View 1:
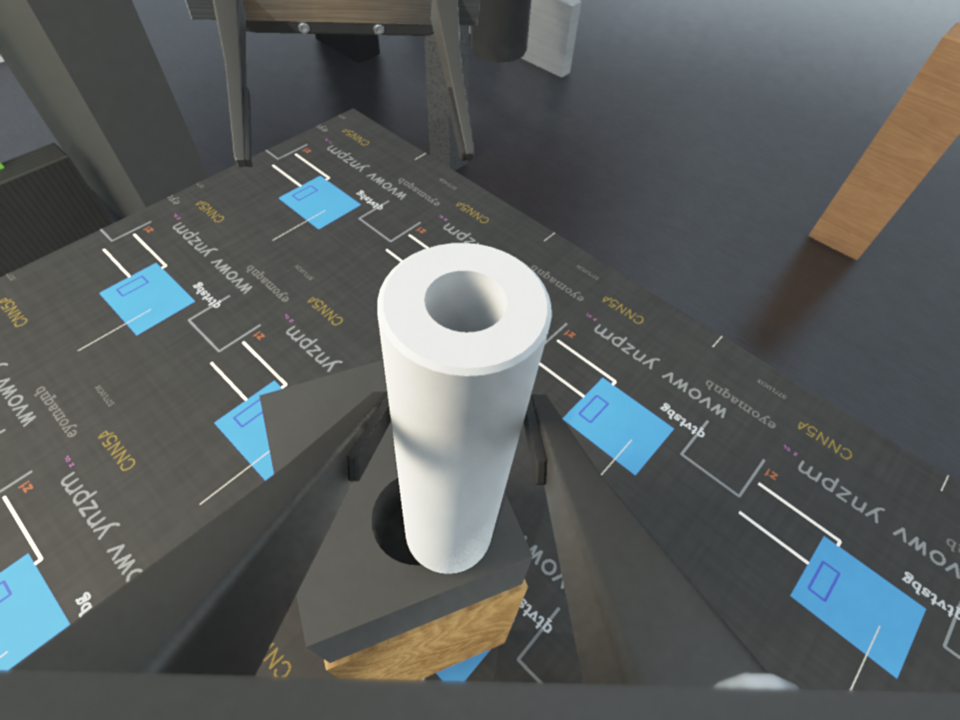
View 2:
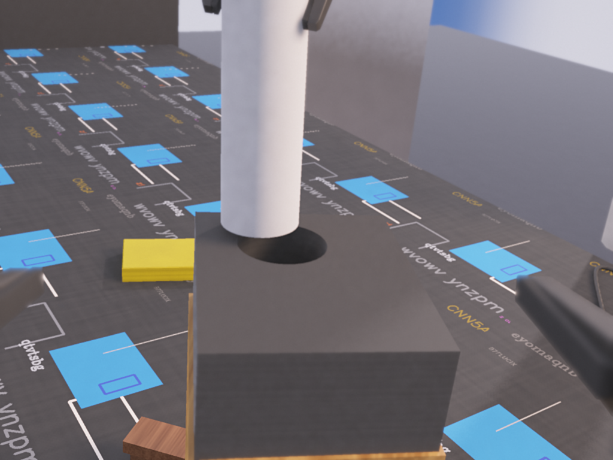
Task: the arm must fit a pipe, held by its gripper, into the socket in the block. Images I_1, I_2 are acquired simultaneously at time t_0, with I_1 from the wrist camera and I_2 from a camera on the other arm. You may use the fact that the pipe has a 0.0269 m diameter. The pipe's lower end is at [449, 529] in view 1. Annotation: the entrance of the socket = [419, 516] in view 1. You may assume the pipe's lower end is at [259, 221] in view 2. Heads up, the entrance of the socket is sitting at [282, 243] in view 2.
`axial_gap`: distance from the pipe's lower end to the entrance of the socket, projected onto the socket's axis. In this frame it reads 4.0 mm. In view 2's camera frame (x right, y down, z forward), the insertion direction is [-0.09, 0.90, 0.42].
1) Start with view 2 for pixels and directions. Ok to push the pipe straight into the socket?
Not yet. Tilt the pipe's rear end 2° right, pivoting on its leading end. Shift the pipe 8 mm right and 8 mm toward the camera. Then guide it straight in.
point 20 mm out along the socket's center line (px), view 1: [415, 492]
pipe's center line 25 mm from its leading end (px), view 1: [451, 499]
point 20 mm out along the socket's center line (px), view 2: [286, 188]
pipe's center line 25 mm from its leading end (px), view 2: [261, 152]
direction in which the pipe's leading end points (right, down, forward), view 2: [-0.05, 0.91, 0.41]
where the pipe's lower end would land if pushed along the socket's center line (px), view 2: [259, 231]
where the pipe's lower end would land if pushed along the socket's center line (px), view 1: [449, 533]
